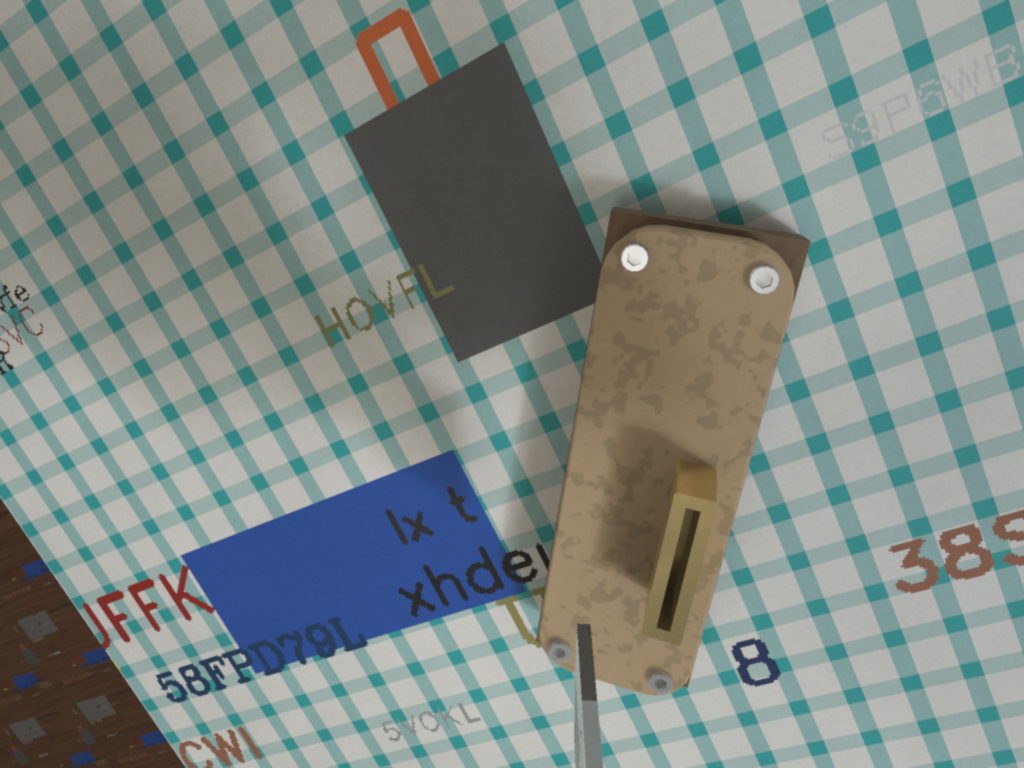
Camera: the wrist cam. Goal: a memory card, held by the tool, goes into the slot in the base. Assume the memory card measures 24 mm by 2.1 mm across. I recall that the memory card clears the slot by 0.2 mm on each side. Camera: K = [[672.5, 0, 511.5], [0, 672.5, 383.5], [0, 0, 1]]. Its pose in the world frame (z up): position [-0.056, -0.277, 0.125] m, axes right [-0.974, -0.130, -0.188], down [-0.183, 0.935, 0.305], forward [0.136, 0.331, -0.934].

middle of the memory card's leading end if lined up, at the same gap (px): (673, 626)
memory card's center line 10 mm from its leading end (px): (585, 735)
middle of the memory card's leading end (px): (581, 681)
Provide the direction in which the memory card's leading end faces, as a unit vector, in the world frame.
[0.15, -0.06, -0.99]
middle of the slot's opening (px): (677, 571)
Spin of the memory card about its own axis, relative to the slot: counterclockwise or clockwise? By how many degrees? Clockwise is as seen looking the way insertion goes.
counterclockwise, 8°
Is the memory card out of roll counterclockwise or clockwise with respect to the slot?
counterclockwise
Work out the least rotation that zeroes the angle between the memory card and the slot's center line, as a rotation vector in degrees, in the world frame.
[4, 14, 0]
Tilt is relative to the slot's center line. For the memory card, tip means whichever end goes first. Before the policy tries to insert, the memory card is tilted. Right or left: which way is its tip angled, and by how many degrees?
Left, 14 degrees
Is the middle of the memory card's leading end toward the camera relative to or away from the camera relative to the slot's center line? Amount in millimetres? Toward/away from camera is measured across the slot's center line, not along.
away, 14 mm
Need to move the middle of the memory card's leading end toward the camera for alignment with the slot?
yes
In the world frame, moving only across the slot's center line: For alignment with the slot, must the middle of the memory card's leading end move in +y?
no
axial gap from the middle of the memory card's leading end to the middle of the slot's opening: 15 mm
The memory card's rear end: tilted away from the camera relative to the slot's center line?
yes
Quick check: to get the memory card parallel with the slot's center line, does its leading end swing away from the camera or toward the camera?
away
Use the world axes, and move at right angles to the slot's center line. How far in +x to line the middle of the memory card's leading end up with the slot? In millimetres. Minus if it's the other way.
-11
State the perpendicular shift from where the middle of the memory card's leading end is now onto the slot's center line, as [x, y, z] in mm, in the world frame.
[-11.5, -14.9, 1.0]
